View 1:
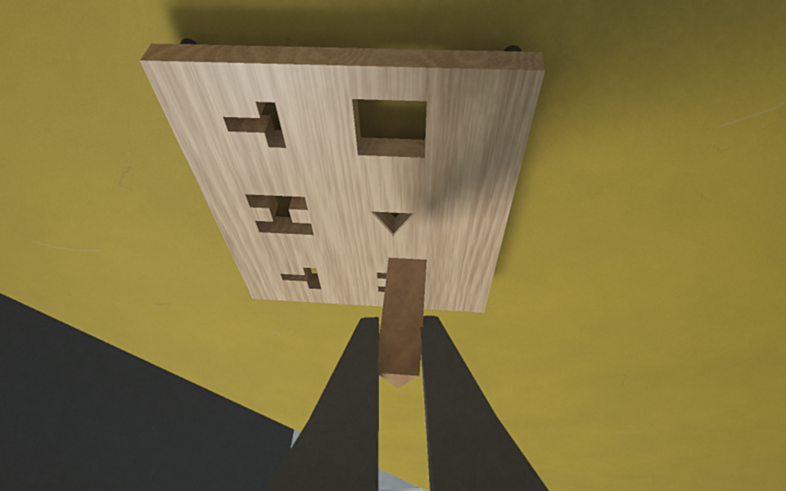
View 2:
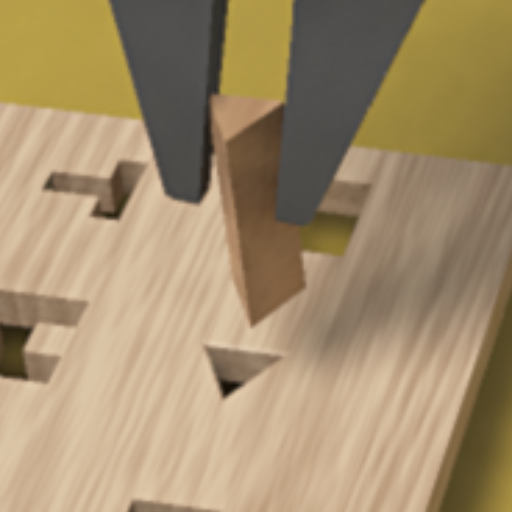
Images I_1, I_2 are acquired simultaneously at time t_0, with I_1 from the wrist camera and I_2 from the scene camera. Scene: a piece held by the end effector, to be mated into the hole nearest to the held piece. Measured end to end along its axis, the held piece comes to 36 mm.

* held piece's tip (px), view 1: (407,264)
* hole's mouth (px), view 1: (393,220)
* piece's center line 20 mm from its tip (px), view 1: (402,324)
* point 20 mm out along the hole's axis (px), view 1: (387,272)
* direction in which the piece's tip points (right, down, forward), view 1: [0.10, -0.82, 0.57]
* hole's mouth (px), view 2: (237,364)
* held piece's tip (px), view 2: (263,298)
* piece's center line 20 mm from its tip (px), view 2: (249,197)
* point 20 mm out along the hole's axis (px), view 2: (226,267)
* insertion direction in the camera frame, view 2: [-0.01, 0.78, 0.63]
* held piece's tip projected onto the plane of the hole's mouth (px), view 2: (271,375)
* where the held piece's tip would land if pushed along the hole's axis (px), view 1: (410,224)

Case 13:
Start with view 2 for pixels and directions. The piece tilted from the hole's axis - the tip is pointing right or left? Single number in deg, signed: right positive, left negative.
1

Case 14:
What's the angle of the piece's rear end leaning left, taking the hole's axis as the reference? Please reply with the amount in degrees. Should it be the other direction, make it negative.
1

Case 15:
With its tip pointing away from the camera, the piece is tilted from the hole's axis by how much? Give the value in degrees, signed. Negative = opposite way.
1

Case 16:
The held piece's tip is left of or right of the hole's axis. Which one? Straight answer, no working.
right

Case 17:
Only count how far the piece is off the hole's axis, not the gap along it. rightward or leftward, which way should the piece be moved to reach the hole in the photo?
leftward

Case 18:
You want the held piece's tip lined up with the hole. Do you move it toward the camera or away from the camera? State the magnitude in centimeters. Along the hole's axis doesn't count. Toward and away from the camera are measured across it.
0.33 cm away

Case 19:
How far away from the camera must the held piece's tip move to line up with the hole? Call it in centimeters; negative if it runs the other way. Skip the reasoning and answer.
0.33
